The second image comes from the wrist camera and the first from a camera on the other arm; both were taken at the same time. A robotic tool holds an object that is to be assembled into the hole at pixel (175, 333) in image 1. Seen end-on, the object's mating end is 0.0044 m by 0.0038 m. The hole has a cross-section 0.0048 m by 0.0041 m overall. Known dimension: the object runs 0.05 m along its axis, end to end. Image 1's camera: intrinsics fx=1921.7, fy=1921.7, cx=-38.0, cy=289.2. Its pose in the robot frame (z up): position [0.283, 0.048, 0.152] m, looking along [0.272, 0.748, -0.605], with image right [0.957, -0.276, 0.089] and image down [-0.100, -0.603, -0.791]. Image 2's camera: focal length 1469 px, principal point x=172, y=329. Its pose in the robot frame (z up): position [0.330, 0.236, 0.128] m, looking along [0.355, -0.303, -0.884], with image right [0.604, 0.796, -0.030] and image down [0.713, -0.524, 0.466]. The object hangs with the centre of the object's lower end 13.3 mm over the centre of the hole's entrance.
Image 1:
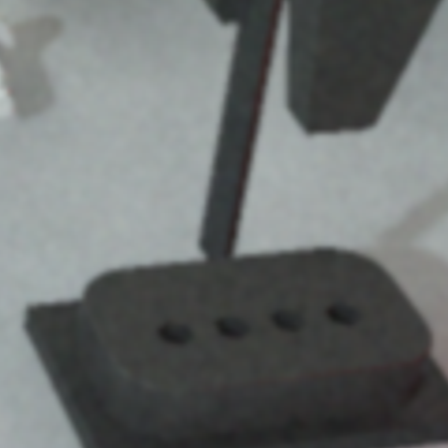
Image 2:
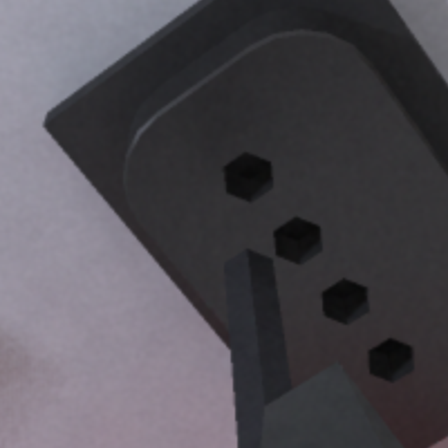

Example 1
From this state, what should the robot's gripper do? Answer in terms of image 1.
Move the object 3 mm left. Then push it straight in.
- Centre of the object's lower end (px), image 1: x=215, y=251
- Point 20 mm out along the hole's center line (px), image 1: x=203, y=196
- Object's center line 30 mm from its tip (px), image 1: x=259, y=18
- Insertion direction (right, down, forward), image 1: [-0.09, 0.79, 0.60]
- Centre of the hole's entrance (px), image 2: x=248, y=177
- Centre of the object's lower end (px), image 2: x=249, y=272
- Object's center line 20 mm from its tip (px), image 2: x=263, y=397
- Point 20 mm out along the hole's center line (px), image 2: x=252, y=279
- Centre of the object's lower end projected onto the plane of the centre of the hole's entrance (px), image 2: x=246, y=206
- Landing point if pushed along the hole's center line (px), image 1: x=196, y=340
